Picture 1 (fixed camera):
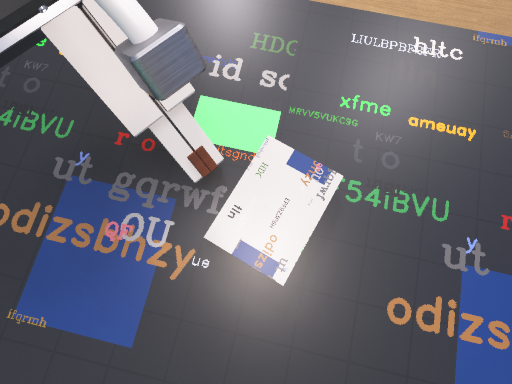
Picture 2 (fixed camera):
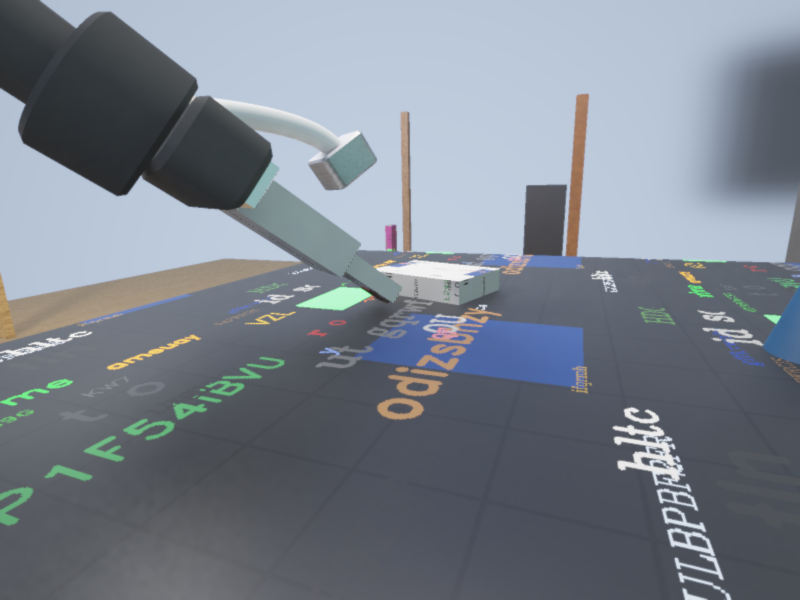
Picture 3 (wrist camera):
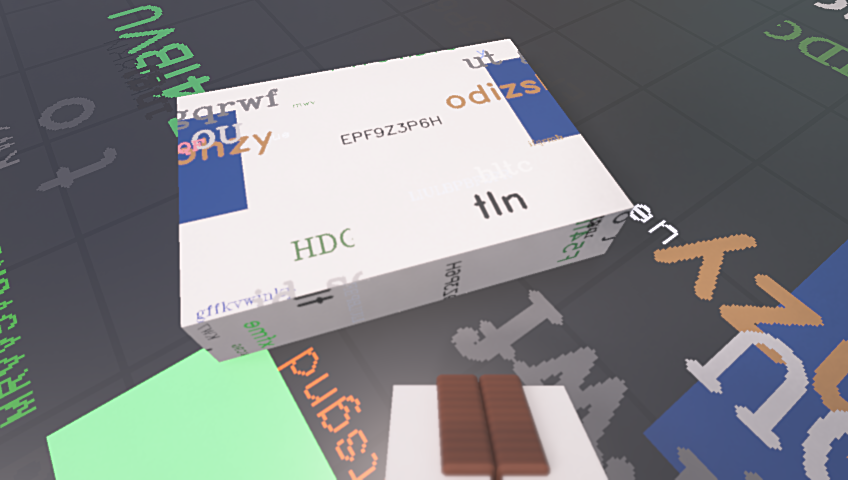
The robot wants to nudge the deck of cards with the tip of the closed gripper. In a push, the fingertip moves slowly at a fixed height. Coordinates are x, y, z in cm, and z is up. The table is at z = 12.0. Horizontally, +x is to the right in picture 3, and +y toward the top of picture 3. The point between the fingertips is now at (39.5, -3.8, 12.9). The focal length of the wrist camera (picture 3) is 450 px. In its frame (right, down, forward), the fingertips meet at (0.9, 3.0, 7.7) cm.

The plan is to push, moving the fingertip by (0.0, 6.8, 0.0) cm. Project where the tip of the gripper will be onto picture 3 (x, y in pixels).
(460, 136)

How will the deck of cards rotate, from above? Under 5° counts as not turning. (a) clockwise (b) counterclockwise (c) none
b
